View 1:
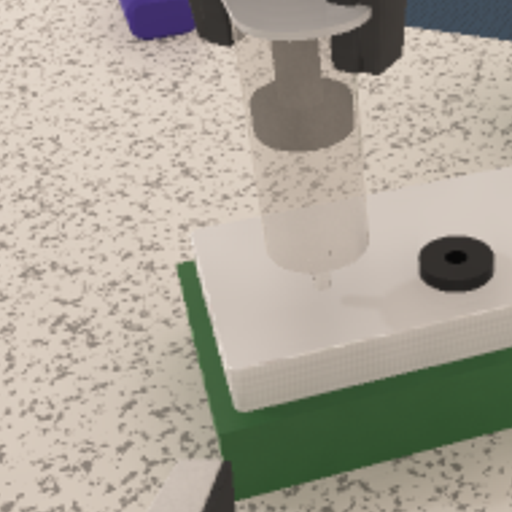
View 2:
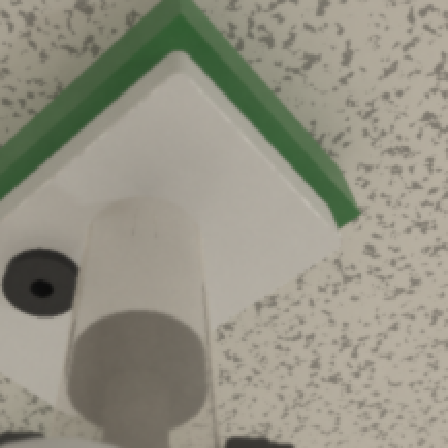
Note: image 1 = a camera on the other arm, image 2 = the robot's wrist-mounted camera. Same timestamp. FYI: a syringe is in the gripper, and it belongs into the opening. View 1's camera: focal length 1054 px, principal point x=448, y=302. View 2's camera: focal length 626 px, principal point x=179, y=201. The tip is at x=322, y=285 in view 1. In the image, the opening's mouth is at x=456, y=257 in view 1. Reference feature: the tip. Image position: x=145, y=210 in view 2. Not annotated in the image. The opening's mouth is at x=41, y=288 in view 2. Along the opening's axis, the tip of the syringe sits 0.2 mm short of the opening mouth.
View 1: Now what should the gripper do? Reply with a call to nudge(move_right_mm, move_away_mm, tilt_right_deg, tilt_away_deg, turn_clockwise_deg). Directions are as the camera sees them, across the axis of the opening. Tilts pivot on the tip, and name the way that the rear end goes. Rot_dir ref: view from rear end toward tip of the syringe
nudge(30.0, 7.7, 0, 0, 0)
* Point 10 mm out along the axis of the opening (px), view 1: x=455, y=220
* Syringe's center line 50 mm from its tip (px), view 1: x=298, y=75
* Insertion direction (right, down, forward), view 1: [0.02, 0.78, 0.62]
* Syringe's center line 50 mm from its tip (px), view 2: x=136, y=420
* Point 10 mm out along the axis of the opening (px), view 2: x=33, y=321
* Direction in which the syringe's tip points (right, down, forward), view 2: [-0.02, -0.55, 0.83]
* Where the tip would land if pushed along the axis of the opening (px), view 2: x=145, y=210
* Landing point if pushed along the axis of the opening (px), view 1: x=322, y=286
